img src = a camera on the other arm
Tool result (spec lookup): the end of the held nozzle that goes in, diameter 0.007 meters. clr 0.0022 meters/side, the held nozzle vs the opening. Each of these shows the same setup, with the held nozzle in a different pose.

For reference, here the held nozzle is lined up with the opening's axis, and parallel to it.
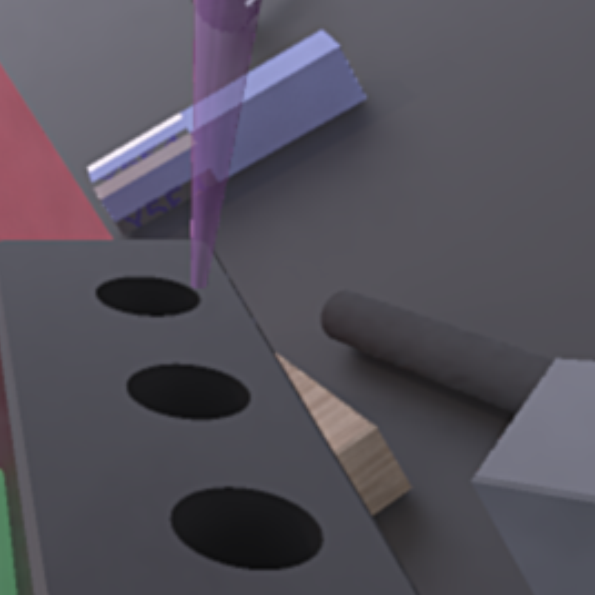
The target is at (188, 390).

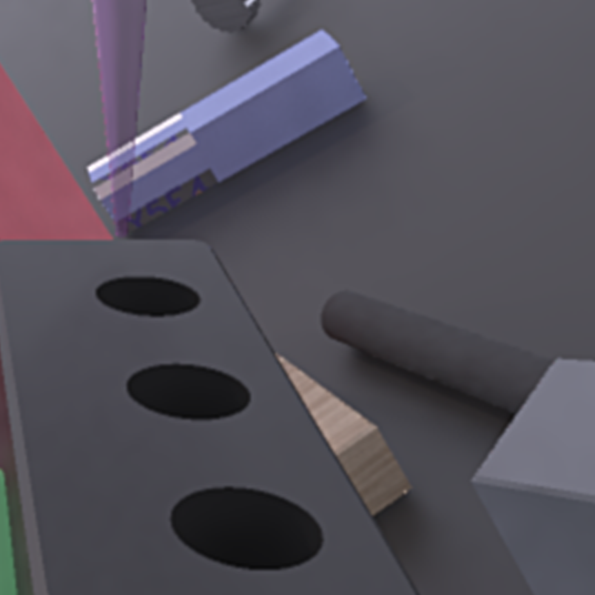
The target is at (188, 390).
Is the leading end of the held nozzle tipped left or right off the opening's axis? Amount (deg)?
Right, 4.1 degrees
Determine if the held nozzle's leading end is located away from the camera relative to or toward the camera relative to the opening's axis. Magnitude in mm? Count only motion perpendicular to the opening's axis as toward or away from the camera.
Away, 33.0 mm
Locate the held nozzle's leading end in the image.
(122, 234)

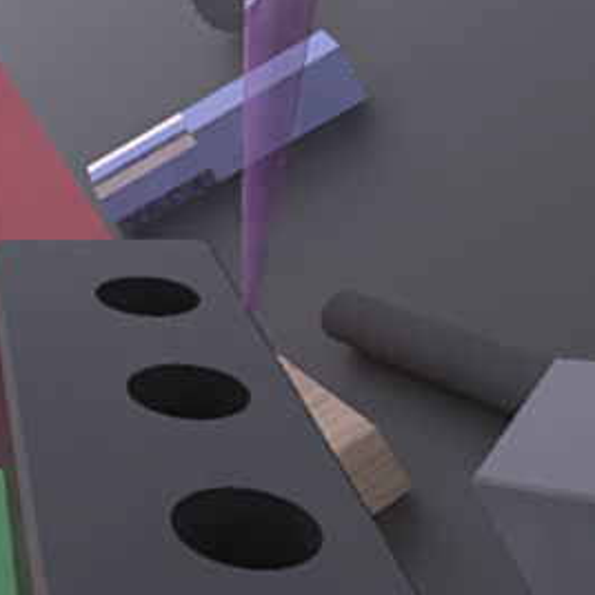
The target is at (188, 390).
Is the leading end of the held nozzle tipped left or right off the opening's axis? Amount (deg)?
Right, 0.8 degrees
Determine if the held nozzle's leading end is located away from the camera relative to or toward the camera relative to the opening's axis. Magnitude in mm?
Toward, 2.8 mm
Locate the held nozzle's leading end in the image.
(248, 308)

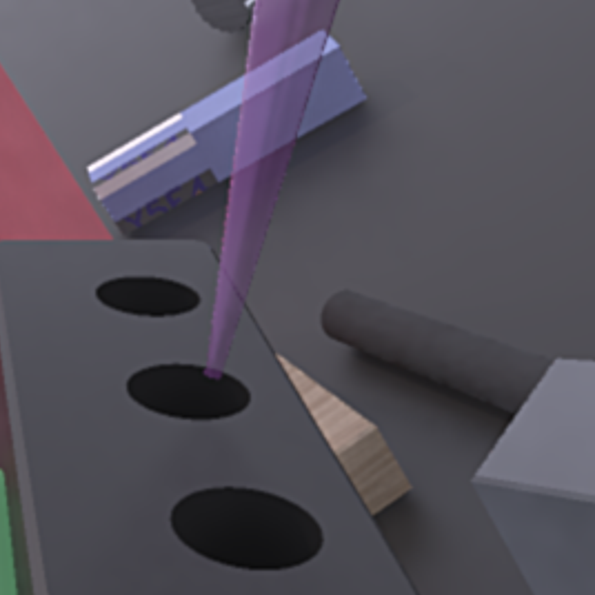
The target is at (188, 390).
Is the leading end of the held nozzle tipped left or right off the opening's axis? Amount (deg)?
Left, 5.9 degrees
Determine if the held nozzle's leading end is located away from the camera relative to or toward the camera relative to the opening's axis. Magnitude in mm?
Toward, 2.7 mm
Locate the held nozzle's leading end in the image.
(213, 375)

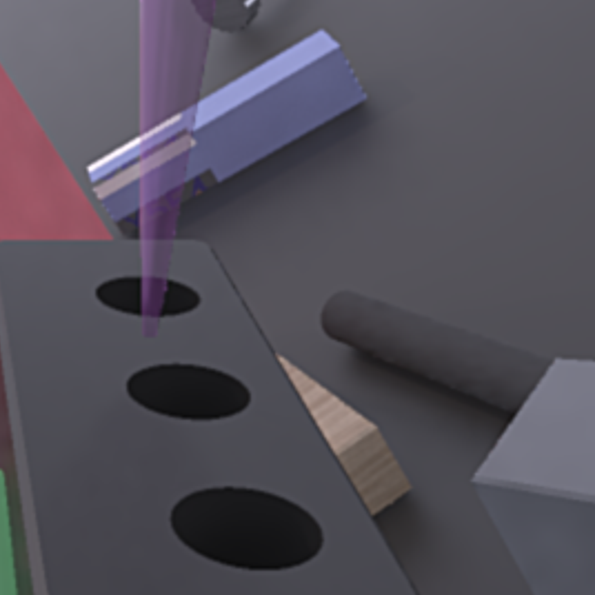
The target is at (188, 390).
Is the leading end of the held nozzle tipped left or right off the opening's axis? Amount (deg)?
0.0 degrees
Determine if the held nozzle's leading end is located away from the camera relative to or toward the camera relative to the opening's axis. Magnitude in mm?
Away, 3.6 mm
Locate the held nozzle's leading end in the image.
(149, 334)

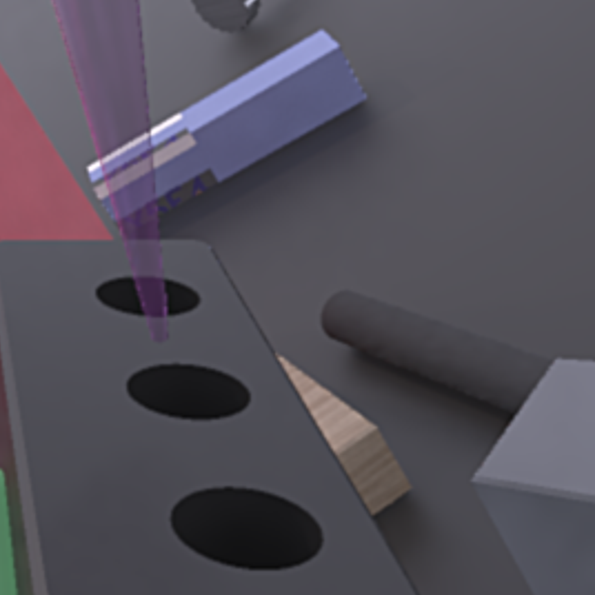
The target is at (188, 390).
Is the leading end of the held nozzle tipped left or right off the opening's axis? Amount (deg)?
Right, 12.6 degrees
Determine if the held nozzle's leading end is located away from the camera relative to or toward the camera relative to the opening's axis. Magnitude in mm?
Toward, 4.5 mm
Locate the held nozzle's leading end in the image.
(160, 337)

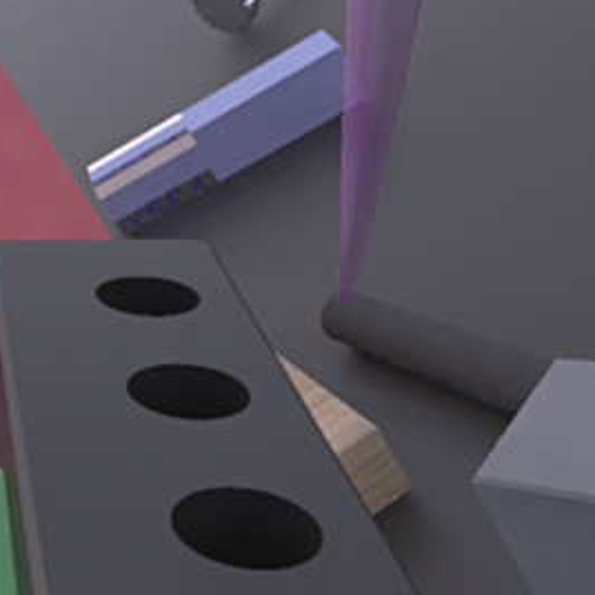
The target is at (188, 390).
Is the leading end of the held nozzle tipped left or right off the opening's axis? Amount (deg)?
Right, 1.3 degrees
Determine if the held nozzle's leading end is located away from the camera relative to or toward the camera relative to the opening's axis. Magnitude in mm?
Toward, 1.4 mm
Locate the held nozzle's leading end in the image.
(345, 300)
